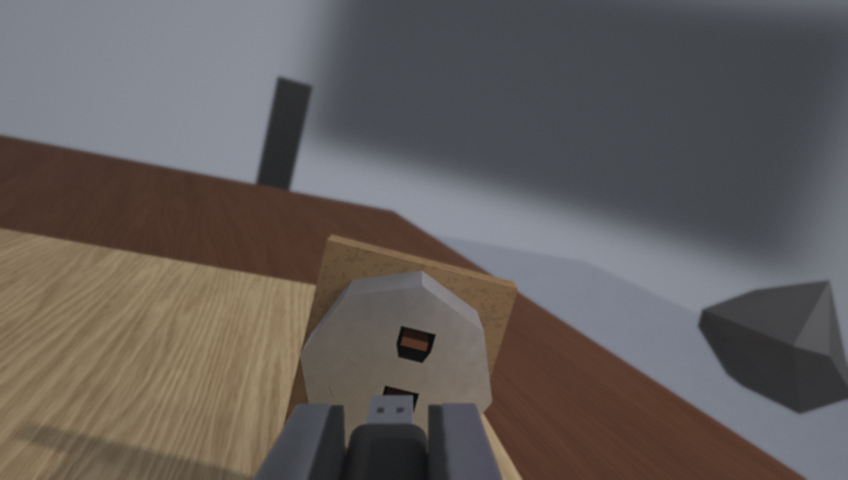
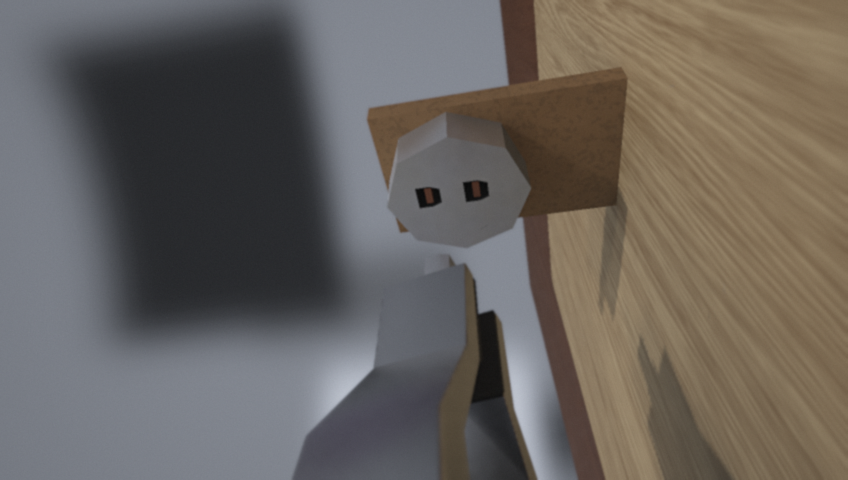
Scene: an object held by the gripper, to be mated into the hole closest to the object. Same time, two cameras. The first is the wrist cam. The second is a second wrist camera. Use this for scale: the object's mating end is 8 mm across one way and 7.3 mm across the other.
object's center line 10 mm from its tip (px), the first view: (389, 442)
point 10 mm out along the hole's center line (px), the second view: (428, 217)
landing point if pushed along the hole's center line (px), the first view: (397, 354)
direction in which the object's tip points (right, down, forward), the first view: [0.00, -0.18, 0.98]
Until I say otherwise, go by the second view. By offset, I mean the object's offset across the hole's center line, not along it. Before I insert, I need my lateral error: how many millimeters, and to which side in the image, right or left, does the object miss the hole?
3.8 mm, right
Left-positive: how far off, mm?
-3.8 mm
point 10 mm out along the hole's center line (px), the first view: (414, 362)
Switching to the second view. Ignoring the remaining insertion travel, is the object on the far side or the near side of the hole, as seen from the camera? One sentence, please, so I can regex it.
It is on the far side.
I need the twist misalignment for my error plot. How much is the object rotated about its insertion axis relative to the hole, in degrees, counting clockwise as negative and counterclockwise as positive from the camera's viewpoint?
15°
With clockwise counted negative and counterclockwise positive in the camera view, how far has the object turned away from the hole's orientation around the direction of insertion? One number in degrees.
+15°
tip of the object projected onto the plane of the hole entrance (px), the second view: (440, 203)
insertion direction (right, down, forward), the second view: [0.01, -0.69, 0.72]
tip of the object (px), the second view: (441, 262)
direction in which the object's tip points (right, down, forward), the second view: [0.01, -0.69, 0.72]
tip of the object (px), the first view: (392, 412)
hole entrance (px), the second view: (428, 197)
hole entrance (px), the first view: (414, 345)
